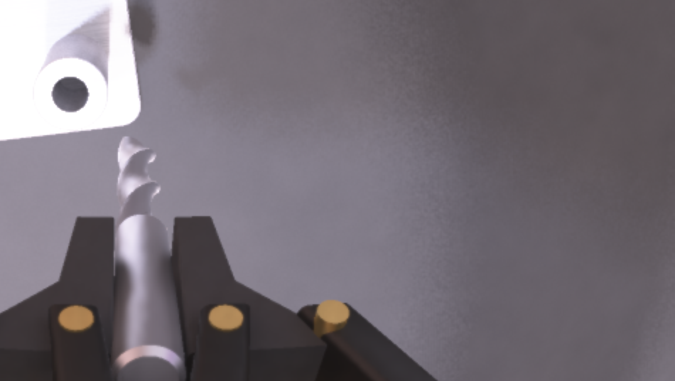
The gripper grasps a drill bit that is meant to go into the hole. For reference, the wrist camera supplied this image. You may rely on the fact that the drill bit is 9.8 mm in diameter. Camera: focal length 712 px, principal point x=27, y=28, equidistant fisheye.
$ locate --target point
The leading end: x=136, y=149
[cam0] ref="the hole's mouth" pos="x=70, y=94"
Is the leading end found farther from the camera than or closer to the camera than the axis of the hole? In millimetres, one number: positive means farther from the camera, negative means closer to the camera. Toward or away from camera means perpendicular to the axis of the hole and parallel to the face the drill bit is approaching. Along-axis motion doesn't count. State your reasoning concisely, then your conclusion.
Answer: Leading end at x=136, y=149, hole at x=70, y=94
Gap along the axis ≈ 1.5 mm
Pushed straight in, it lands at x=136, y=147
Its miss has a component of 51.4 px farther from the camera
Scale that way ≈ 3.63 px/mm
Offset = 51.4 / 3.63 = 14.2 mm
So: +14.2
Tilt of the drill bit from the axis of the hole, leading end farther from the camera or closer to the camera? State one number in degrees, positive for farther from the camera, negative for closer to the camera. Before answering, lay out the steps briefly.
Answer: If it were straight, the drill bit would be seen about 18° from end-on
It's seen about 17° from end-on
Its back end leans 18 - 17 = 1° closer to the camera, so its leading end points farther from the camera
So: +1
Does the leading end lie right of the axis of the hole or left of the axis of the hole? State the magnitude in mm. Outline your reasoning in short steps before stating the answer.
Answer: Leading end at x=136, y=149, hole at x=70, y=94
Gap along the axis ≈ 1.5 mm
Pushed straight in, it lands at x=136, y=147
Its miss has a component of 68.0 px right
Scale that way ≈ 3.77 px/mm
Offset = 68.0 / 3.77 = 18.0 mm
So: Right, 18.0 mm
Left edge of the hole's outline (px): x=51, y=93
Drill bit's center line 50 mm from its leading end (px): x=140, y=220
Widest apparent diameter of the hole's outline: 38 px
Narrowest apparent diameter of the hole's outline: 37 px
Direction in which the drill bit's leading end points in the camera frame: [0.13, -0.12, 0.98]
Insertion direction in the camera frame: [0.11, -0.15, 0.98]
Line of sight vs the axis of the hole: 14°
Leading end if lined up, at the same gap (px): x=69, y=95
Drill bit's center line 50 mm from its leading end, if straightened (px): x=144, y=227
